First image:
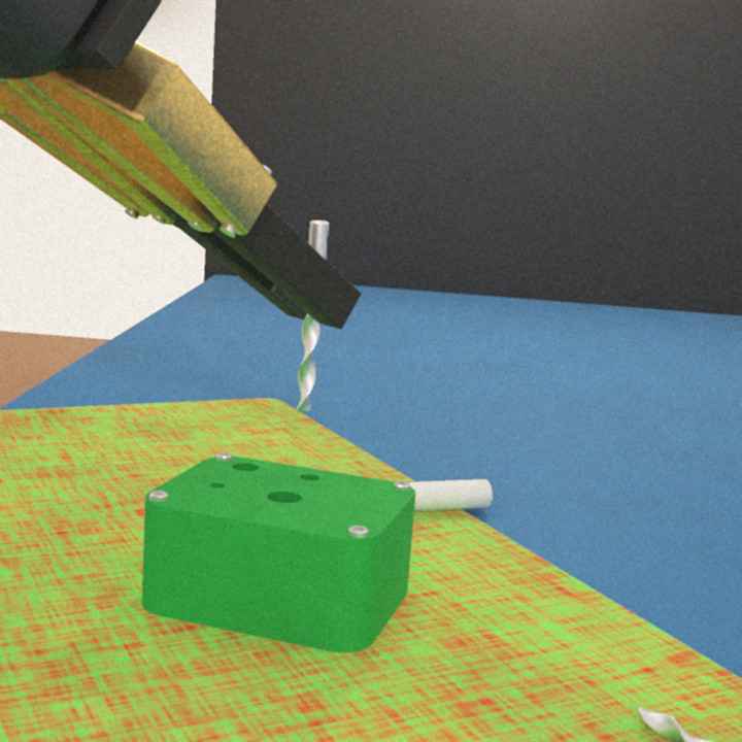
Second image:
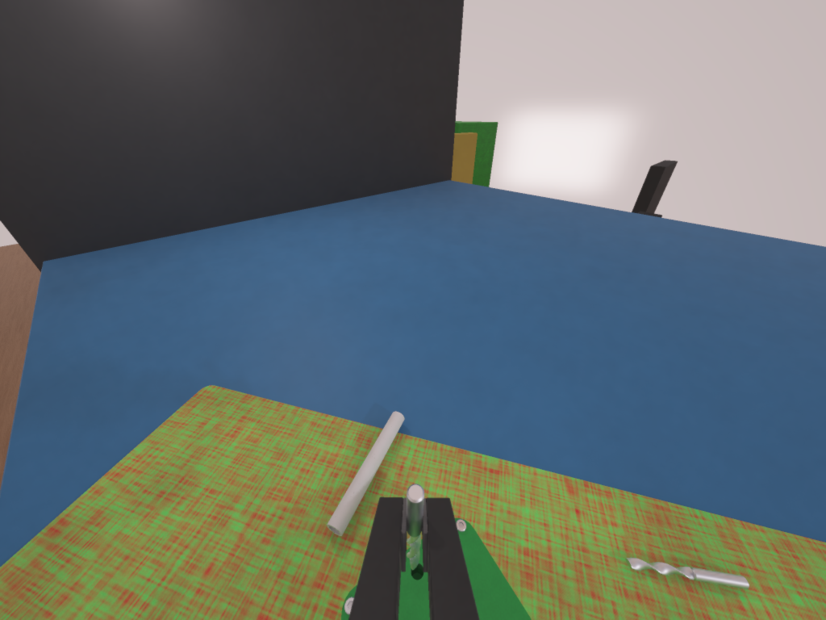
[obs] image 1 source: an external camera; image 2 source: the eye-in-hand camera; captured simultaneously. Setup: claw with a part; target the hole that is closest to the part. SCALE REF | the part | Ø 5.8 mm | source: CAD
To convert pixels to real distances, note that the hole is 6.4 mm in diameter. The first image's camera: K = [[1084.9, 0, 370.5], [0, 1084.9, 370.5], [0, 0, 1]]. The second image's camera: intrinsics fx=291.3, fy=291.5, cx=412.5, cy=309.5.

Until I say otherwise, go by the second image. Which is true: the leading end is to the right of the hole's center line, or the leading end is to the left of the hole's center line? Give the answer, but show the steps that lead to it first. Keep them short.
Leading end at (413, 561), hole at (417, 571)
Gap along the axis ≈ 22.5 mm
Pushed straight in, it lands at (412, 578)
Its miss has a component of 4.4 px to the left
Scale that way ≈ 2.07 px/mm
Offset = 4.4 / 2.07 = 2.1 mm
Final answer: Left
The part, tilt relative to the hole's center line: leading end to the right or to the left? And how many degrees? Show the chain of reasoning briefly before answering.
Leading end at (413, 561)
50 mm back along its center line: (415, 507)
If it were straight, that would be at (413, 510)
The difference has a component of 1.6 px to the right
At about 2.92 px/mm, that's 1.6 / 2.92 = 0.5 mm
Its upper end leans asin(0.5 / 50) = 1° that way, so its leading end points to the left
Final answer: Left, 1°
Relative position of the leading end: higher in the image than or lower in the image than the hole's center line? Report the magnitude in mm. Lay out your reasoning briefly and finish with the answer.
Leading end at (413, 561), hole at (417, 571)
Gap along the axis ≈ 22.5 mm
Pushed straight in, it lands at (412, 578)
Its miss has a component of 6.7 px toward the bottom of the picture
Scale that way ≈ 2.71 px/mm
Offset = 6.7 / 2.71 = 2.5 mm
Final answer: Lower, 2.5 mm
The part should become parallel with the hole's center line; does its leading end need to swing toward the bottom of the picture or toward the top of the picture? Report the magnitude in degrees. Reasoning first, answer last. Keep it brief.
Leading end at (413, 561)
50 mm back along its center line: (415, 507)
If it were straight, that would be at (413, 510)
The difference has a component of 3.1 px toward the top of the picture
At about 3.28 px/mm, that's 3.1 / 3.28 = 0.9 mm
Its upper end leans asin(0.9 / 50) = 1° that way, so its leading end points toward the bottom of the picture
Final answer: Up, 1°
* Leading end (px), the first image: (303, 409)
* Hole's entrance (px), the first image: (309, 477)
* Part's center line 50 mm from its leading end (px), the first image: (317, 254)
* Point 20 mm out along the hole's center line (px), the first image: (313, 418)
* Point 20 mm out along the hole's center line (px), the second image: (417, 556)
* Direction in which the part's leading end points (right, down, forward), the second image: [-0.01, 0.84, 0.54]
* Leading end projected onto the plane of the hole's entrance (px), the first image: (299, 477)
